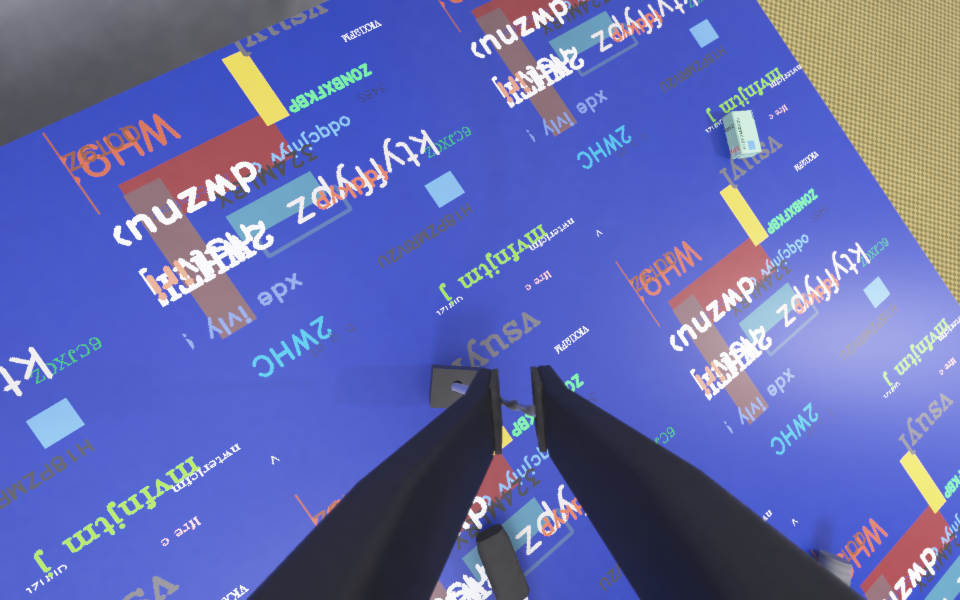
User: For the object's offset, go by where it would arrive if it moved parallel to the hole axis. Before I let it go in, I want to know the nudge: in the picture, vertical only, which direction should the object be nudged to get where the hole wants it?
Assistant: Down

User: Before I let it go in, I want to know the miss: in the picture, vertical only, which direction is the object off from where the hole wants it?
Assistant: Up

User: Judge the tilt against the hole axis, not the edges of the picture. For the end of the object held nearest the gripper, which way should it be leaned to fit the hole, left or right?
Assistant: left

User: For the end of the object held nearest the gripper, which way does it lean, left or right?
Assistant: right

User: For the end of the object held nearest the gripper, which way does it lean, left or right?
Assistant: right

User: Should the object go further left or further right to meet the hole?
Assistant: right
